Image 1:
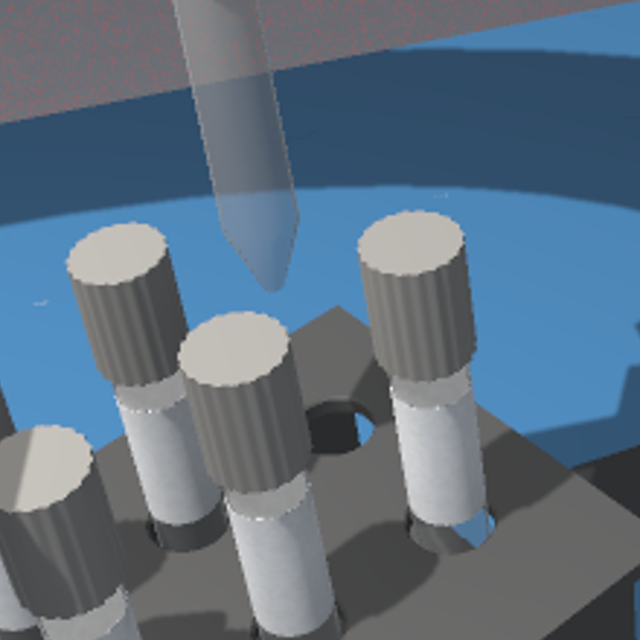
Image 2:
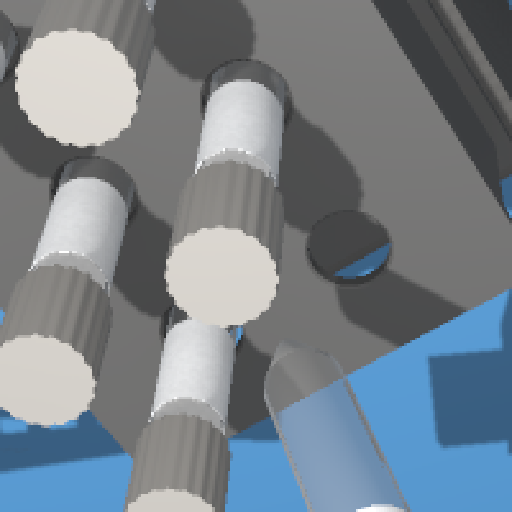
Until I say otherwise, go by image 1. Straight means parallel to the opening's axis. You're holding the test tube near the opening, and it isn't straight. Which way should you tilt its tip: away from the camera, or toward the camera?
away
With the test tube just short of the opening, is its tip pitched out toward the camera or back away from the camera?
Out toward the camera
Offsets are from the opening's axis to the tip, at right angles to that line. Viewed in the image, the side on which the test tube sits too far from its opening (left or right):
Left
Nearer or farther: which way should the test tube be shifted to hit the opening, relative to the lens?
Farther
